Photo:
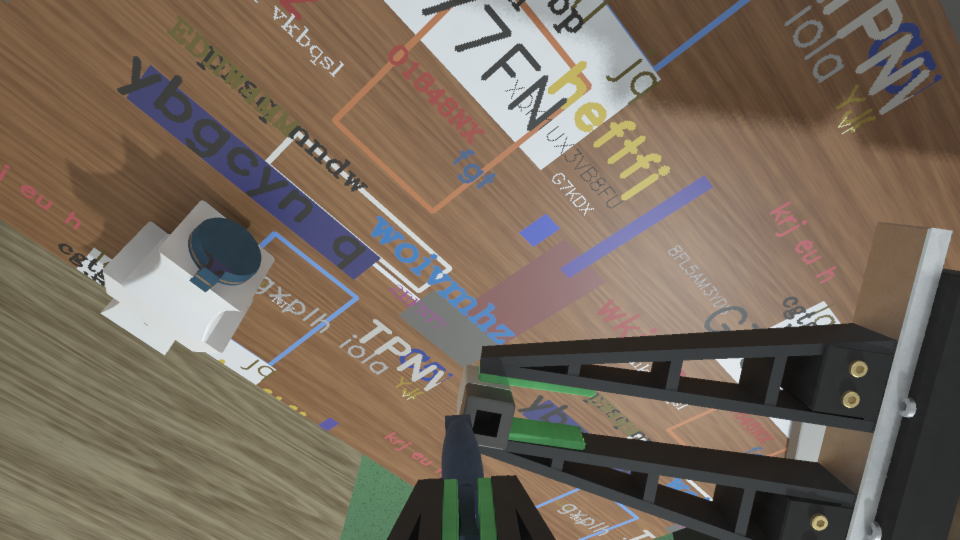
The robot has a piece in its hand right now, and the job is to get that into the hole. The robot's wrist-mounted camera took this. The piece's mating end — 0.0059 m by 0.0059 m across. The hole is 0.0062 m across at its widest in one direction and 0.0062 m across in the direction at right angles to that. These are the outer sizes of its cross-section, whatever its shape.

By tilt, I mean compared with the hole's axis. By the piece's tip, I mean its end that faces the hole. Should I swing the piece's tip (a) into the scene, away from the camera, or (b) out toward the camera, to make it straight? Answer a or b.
b
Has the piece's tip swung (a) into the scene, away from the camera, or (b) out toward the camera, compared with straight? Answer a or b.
a
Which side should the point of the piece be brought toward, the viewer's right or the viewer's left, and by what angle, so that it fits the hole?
The viewer's right, 2°
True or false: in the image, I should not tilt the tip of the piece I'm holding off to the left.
True
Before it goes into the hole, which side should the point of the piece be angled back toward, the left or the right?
It should be angled back toward the right.
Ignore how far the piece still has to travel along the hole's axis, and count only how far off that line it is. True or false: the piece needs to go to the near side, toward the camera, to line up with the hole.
False
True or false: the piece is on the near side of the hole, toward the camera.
True
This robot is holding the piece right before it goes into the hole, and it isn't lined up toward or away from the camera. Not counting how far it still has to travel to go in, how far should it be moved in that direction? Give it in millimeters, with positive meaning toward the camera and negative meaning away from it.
-1.9 mm
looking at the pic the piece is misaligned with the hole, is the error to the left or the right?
to the left
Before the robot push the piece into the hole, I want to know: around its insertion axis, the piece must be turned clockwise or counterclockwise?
Clockwise
